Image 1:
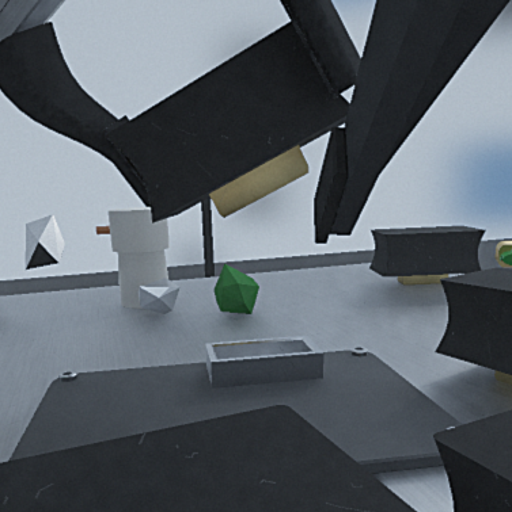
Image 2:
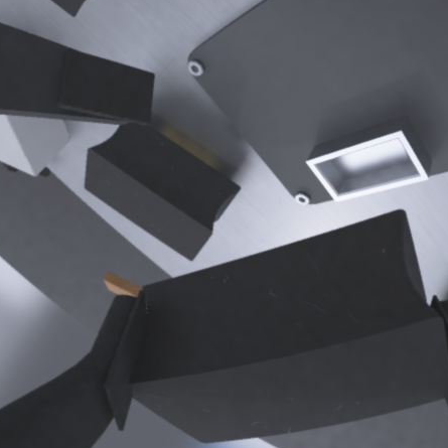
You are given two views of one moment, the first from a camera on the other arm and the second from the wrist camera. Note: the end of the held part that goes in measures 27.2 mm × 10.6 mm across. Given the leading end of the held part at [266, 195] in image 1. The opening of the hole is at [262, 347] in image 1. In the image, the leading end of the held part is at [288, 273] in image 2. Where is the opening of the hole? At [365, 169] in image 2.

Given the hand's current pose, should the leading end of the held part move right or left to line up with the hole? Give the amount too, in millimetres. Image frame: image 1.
left, 2.6 mm
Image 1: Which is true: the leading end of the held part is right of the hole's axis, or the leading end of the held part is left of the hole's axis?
right
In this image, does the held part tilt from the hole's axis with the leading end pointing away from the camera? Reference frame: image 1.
no
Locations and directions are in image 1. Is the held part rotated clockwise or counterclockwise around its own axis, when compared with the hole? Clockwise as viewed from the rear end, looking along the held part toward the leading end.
clockwise
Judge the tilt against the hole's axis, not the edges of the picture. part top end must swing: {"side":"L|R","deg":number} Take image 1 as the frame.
{"side":"R","deg":25}
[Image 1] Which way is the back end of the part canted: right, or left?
It's canted left.
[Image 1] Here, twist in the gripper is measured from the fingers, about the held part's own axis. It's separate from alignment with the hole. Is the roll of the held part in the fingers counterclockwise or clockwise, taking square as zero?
counterclockwise
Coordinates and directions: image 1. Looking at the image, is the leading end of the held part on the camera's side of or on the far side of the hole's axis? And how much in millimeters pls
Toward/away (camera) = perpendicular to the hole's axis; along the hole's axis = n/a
camera's side, 10.4 mm
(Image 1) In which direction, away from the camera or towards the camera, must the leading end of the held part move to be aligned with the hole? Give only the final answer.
away
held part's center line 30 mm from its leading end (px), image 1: [216, 94]
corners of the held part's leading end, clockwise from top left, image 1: [224, 218], [228, 215], [308, 173], [309, 173]
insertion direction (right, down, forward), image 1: [0.04, 0.96, 0.27]
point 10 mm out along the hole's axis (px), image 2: [357, 191]
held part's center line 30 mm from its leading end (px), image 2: [293, 390]
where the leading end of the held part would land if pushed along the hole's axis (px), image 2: [346, 144]
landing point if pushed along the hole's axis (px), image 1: [270, 358]
